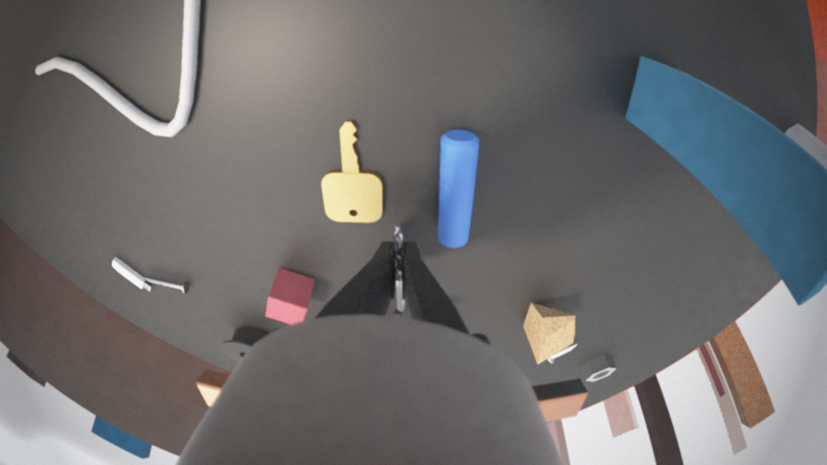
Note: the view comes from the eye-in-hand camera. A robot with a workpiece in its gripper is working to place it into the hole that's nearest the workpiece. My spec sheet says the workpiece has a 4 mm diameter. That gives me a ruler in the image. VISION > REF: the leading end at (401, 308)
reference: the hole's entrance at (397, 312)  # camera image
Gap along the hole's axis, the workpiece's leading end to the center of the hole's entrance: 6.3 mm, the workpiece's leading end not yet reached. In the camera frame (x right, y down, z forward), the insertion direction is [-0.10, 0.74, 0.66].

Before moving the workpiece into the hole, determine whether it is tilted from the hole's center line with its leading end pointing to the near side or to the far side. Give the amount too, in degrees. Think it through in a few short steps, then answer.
If it were straight, the workpiece would be seen about 34° from end-on
It's seen about 34° from end-on
Its rear end leans 34 - 34 = 0°
Answer: 0 deg

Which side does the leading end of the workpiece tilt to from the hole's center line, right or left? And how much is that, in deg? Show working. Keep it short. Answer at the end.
Leading end at (401, 308)
50 mm back along its center line: (397, 238)
If it were straight, that would be at (410, 238)
The difference has a component of 12.9 px left
At about 2.49 px/mm, that's 12.9 / 2.49 = 5.2 mm
Its rear end leans asin(5.2 / 50) = 6° that way, so its leading end points right
Answer: Right, 6 deg

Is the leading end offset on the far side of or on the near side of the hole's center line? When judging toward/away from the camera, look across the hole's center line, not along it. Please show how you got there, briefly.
Leading end at (401, 308), hole at (397, 312)
Gap along the axis ≈ 6.3 mm
Pushed straight in, it lands at (400, 315)
Its miss has a component of 2.5 px to the near side
Scale that way ≈ 1.53 px/mm
Offset = 2.5 / 1.53 = 1.6 mm
Answer: Near side
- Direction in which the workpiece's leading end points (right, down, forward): [0.00, 0.75, 0.67]
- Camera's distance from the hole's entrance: 16.7 cm
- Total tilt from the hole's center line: 6 deg
